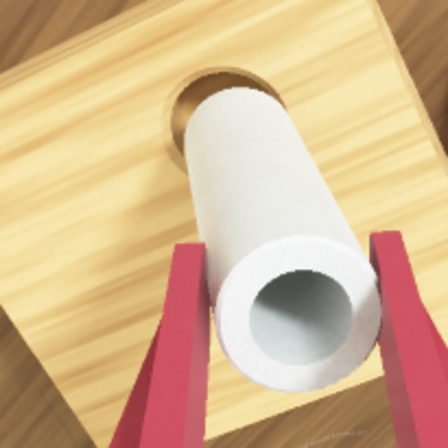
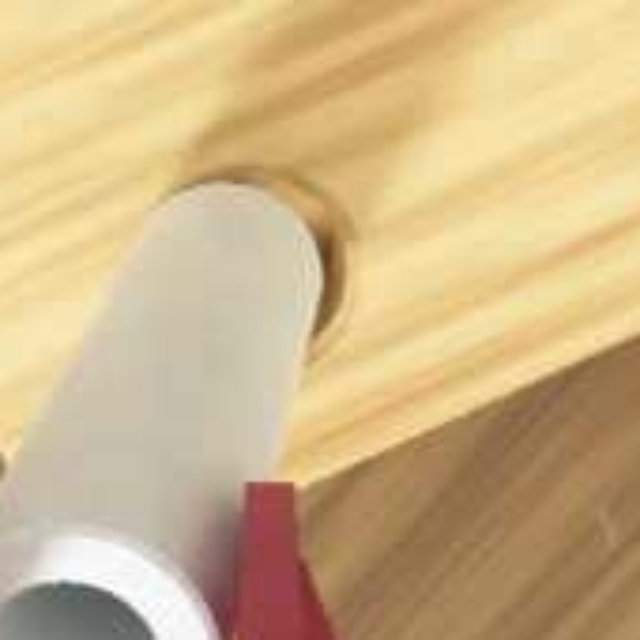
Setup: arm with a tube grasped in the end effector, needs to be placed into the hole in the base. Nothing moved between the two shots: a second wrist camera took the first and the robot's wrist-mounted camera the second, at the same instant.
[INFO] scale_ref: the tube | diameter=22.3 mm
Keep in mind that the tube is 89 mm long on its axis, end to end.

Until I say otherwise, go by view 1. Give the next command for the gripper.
Swing the tube's rear end 8° to the left and 9° away from the viewer, pivoting on its leading end. Move the tube 3.5 mm to the left. Then slide it straight in.
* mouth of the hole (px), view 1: [225, 129]
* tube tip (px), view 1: [239, 142]
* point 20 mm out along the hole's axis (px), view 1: [215, 166]
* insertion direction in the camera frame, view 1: [0.07, -0.48, 0.88]
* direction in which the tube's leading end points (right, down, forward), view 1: [-0.10, -0.37, 0.92]
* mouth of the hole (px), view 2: [252, 275]
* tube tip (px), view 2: [226, 275]
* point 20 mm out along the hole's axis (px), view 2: [263, 315]
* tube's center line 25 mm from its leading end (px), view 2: [195, 352]
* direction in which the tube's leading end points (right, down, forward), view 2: [0.11, -0.34, 0.94]
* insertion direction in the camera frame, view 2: [-0.07, -0.23, 0.97]
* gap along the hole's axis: 4.8 mm
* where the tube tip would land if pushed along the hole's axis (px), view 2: [224, 266]
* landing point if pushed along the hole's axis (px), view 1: [241, 134]
